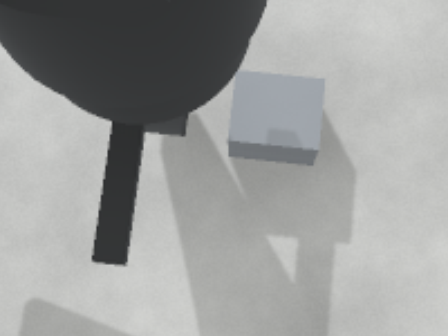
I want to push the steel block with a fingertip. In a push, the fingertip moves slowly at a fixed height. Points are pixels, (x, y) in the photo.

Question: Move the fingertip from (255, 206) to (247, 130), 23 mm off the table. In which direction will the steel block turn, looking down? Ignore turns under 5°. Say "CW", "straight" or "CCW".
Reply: CW
